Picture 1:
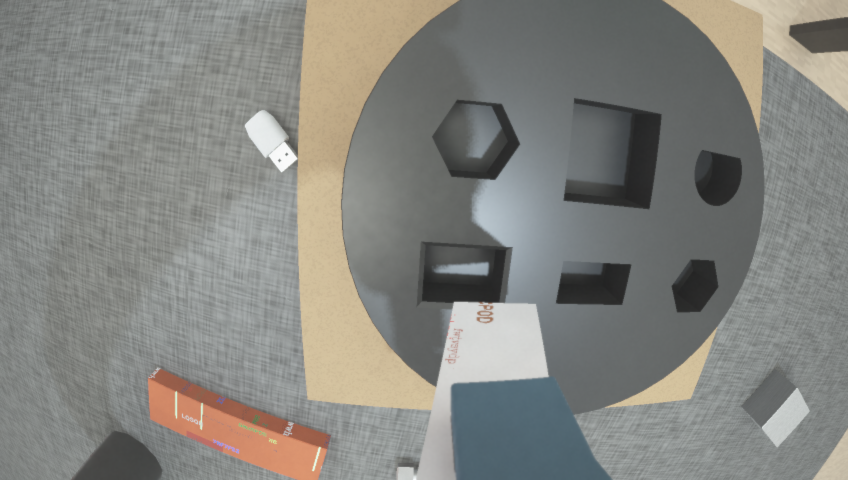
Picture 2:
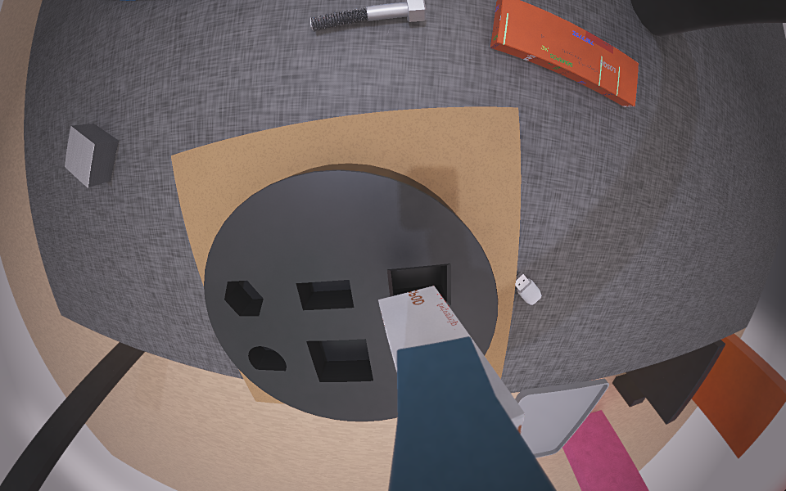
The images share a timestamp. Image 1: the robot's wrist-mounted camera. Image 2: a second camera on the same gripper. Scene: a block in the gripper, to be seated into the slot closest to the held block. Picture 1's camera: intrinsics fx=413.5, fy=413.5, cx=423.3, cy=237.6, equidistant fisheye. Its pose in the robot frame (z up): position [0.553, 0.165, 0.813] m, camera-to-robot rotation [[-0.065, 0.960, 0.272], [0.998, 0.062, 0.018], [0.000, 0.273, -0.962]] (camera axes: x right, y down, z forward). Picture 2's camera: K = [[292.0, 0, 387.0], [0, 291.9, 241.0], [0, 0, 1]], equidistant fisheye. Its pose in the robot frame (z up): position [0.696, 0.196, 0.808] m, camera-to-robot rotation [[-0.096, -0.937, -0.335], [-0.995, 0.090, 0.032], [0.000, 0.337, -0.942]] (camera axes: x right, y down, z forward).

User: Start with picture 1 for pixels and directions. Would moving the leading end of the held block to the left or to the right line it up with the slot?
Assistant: Left
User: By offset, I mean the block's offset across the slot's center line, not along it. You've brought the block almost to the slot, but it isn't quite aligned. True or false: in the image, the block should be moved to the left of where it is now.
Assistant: True
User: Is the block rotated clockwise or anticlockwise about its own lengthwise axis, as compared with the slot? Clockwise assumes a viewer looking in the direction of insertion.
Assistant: Anticlockwise
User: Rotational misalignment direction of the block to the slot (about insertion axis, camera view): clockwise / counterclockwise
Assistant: counterclockwise
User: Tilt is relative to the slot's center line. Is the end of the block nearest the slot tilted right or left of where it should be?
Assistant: right
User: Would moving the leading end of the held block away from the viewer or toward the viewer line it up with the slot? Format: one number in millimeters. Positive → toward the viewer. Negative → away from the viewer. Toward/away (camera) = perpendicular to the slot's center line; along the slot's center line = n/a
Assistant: 8.3
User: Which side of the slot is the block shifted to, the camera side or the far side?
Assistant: The far side, 8.3 mm.
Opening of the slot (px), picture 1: (464, 278)
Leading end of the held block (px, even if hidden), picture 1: (493, 326)
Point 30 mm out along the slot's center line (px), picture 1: (472, 310)
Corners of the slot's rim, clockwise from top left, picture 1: (425, 246), (507, 251), (499, 307), (421, 303)
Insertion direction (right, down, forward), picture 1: [0.00, -0.27, 0.96]
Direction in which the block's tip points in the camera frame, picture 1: [0.16, -0.31, 0.94]
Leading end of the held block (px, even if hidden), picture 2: (409, 309)
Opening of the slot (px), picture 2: (420, 288)
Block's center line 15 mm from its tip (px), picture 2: (416, 325)
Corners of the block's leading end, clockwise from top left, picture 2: (379, 300), (432, 286), (437, 317), (386, 330)
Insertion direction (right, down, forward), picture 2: [0.00, -0.34, 0.94]
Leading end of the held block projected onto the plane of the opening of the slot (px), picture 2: (405, 281)
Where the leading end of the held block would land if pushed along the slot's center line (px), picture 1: (482, 292)
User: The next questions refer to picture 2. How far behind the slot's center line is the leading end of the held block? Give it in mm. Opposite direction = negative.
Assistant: -6.5
